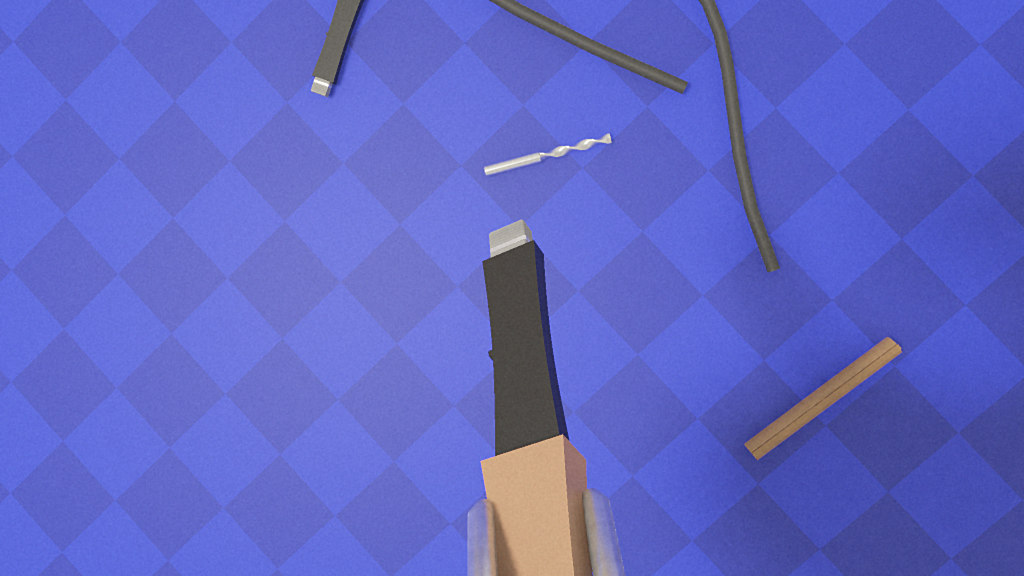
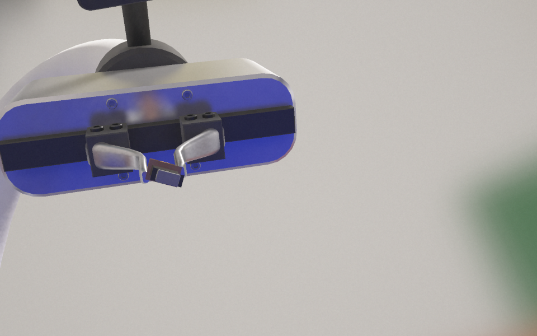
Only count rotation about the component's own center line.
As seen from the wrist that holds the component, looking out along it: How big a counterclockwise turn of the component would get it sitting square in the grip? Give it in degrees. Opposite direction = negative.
-23
